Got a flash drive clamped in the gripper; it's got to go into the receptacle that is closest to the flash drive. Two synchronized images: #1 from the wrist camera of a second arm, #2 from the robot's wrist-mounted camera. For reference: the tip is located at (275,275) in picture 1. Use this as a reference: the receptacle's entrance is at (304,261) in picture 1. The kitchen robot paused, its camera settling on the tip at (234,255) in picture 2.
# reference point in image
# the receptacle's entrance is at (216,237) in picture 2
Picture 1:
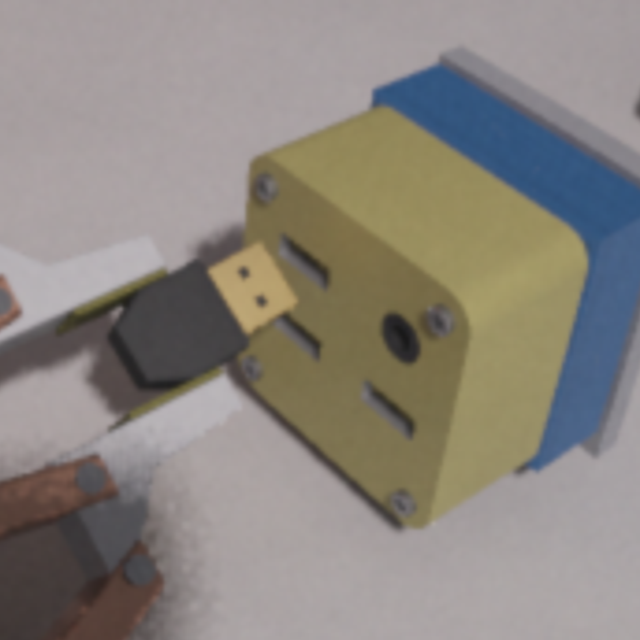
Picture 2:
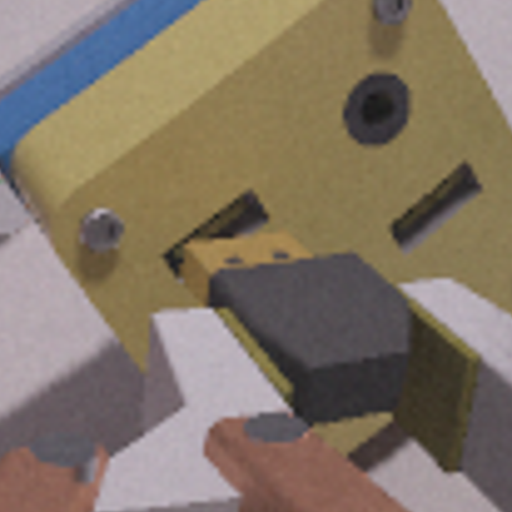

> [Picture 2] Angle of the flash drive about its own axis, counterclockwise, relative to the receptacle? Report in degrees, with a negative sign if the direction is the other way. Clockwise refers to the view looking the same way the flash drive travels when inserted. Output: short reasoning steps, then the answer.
Across its tip, its midline runs from (181,261) to (284,249)
Matched to the receptacle, that would run from (188,288) to (279,221)
So it's rolled about 35° clockwise
=> -35

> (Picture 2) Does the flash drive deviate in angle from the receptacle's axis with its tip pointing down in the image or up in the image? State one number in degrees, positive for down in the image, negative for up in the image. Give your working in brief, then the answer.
Tip at (234,255)
20 mm back along its center line: (312,341)
If it were straight, that would be at (303,325)
The difference has a component of 18.8 px down in the image
At about 9.82 px/mm, that's 18.8 / 9.82 = 1.9 mm
Its back end leans asin(1.9 / 20) = 5° that way, so its tip points up in the image
=> -5

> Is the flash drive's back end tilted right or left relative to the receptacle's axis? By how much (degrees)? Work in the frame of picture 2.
Right, 3 deg
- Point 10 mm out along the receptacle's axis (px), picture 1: (256,284)
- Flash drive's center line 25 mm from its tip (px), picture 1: (149,346)
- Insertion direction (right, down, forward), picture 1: [0.82, -0.35, 0.45]
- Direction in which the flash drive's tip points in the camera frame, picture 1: [0.82, -0.43, 0.37]
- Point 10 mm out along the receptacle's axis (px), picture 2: (246,267)
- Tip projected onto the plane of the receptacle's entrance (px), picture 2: (216,237)
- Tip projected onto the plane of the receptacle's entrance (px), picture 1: (304,261)

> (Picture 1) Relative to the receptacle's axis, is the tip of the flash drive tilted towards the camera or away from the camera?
Towards

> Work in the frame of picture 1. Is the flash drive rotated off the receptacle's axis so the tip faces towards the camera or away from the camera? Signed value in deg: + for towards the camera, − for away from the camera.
+5

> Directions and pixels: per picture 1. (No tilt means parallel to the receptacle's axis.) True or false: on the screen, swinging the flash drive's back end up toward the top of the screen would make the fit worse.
False

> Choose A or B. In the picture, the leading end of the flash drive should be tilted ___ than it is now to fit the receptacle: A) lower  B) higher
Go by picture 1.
A
